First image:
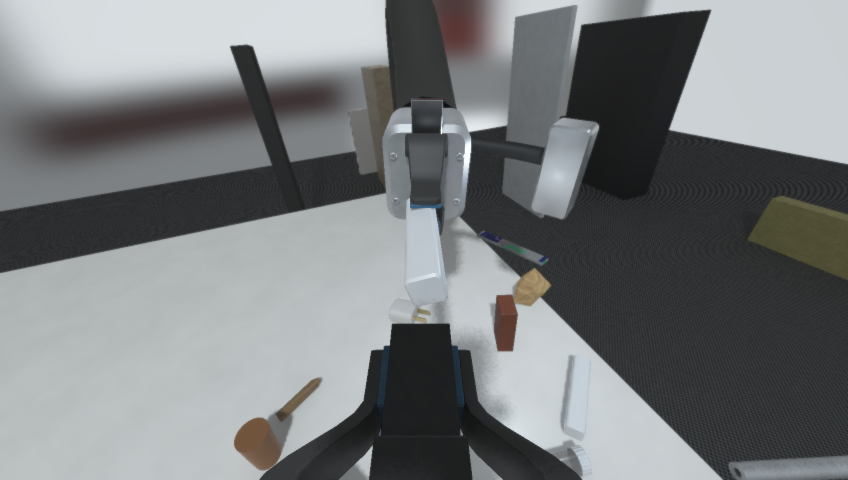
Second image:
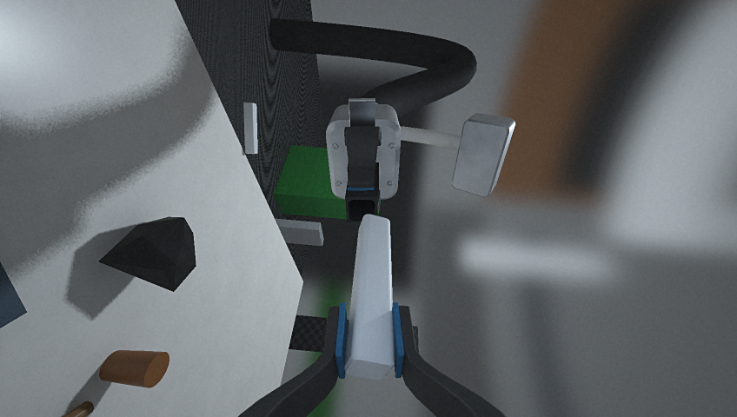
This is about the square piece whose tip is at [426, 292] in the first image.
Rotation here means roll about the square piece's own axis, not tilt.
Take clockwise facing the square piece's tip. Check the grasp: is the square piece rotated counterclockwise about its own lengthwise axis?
Yes

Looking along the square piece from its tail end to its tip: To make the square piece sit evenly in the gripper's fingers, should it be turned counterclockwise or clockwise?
Counterclockwise

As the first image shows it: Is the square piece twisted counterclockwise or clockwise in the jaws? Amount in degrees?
17.1° counterclockwise

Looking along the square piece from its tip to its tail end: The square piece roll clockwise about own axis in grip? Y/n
No
